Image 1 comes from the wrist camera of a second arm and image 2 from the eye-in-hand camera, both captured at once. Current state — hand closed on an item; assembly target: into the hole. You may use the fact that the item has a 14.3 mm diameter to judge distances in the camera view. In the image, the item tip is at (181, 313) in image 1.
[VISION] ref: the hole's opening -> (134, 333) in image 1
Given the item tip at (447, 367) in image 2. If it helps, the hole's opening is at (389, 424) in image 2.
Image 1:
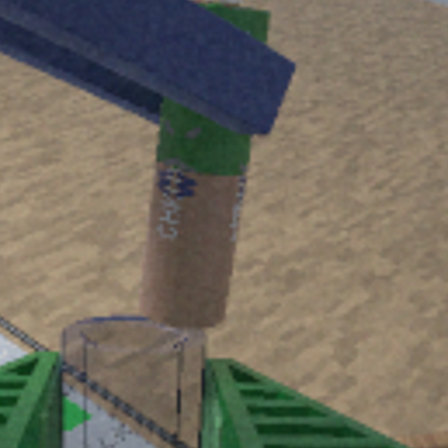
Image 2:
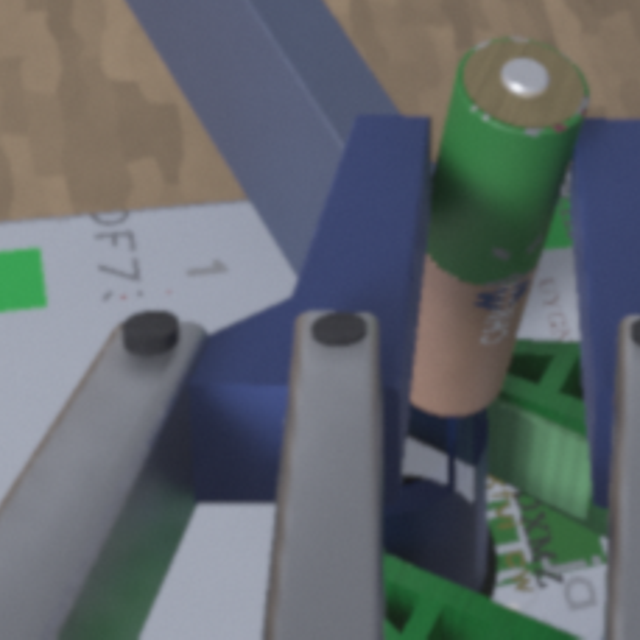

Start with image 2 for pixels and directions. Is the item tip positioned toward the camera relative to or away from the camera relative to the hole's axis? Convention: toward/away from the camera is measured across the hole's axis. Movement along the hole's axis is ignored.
Away
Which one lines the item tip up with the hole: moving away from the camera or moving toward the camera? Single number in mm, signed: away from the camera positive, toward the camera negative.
-4.4
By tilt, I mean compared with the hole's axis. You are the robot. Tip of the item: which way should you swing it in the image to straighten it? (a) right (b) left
a
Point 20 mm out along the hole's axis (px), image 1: (138, 216)
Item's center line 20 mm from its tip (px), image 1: (197, 195)
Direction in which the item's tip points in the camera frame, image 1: [-0.12, 0.94, 0.33]
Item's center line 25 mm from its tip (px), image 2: (482, 237)
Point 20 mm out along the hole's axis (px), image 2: (383, 323)
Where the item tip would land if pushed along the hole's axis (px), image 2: (447, 390)
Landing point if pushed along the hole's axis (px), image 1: (180, 341)
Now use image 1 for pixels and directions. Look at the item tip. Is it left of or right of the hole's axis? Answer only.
Right
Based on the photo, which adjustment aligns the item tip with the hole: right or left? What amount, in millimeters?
Left, 7.6 mm
